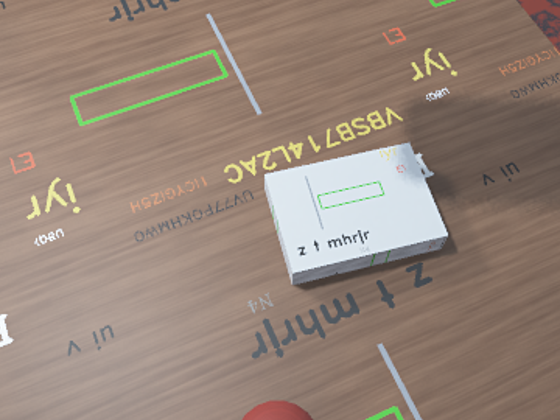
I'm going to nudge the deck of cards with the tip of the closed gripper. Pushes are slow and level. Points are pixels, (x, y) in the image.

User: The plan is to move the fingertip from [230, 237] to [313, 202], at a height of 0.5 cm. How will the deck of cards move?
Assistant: It slides, and turns clockwise by about 20° (seen from above).
